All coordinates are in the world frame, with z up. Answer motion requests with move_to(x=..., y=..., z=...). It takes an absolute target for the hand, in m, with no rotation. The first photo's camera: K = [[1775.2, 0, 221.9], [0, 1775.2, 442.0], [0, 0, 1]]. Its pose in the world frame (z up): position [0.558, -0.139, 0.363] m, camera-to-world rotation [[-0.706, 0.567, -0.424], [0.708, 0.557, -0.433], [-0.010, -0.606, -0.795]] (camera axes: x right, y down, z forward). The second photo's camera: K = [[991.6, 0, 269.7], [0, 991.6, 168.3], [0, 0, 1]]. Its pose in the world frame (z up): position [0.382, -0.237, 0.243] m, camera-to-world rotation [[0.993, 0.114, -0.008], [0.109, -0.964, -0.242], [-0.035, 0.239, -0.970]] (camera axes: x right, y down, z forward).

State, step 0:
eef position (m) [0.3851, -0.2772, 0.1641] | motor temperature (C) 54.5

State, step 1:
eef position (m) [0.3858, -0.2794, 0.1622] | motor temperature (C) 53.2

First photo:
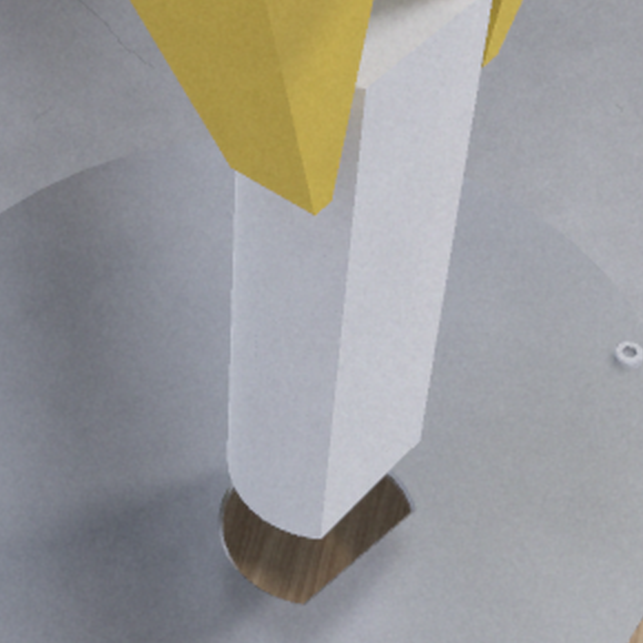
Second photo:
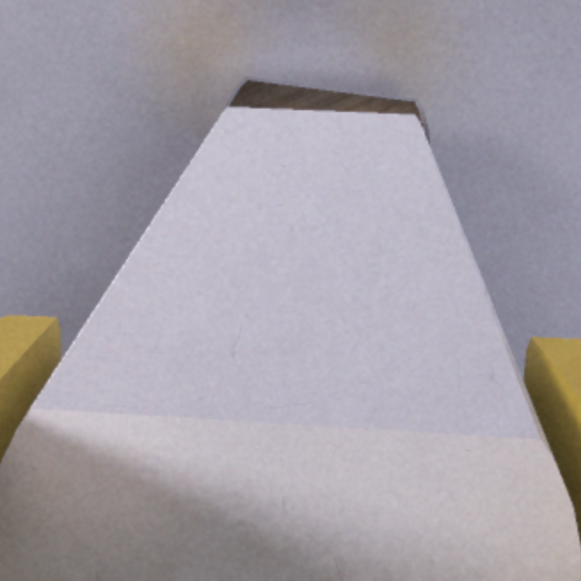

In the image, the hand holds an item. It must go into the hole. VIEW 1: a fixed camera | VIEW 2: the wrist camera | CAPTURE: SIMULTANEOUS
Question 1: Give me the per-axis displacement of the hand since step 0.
[0.0007, -0.0022, -0.0019]
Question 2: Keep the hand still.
move_to(x=0.3858, y=-0.2794, z=0.1622)
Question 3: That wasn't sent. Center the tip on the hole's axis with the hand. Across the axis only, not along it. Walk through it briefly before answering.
Now at [0.3858, -0.2794, 0.1622]
Move by [0.0012, -0.0002, 0.0000]
x: 0.3858 + 0.0012 = 0.3870
y: -0.2794 - 0.0002 = -0.2796
z: 0.1622 + 0.0000 = 0.1622
Final answer: move_to(x=0.3870, y=-0.2796, z=0.1622)
